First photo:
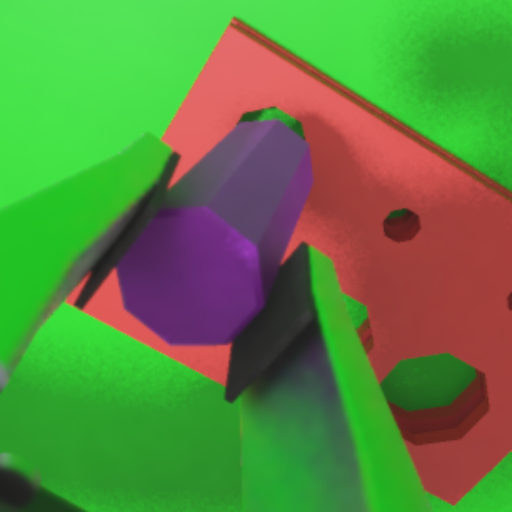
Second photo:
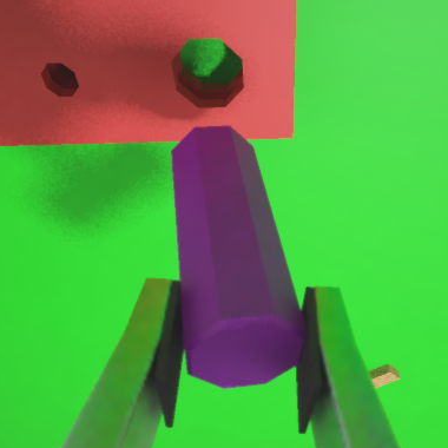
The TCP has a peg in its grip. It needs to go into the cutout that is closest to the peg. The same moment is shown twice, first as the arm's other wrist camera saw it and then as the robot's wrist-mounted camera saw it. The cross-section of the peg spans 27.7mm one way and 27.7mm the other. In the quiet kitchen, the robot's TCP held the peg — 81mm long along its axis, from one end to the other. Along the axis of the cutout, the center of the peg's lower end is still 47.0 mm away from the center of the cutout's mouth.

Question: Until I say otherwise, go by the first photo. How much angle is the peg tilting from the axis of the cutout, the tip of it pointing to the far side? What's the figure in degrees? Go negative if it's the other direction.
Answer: 5

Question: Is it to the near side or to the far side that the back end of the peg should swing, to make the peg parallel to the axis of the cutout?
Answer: far side

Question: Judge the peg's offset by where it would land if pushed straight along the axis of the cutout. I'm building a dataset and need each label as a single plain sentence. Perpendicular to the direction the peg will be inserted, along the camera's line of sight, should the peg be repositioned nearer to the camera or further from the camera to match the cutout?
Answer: It should be repositioned further from the camera.
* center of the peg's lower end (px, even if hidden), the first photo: [265, 165]
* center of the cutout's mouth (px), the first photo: [267, 145]
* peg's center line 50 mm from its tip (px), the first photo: [225, 223]
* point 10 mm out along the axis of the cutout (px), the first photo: [267, 154]
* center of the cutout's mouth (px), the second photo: [208, 75]
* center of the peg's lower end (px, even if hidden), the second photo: [212, 161]
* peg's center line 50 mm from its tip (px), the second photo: [230, 263]
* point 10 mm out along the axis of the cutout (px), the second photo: [205, 86]
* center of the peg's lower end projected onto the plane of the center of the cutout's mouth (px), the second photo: [221, 95]
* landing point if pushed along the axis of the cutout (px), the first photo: [269, 119]

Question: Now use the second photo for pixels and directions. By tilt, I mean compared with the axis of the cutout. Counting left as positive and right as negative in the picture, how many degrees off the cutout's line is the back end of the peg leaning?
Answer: -10°
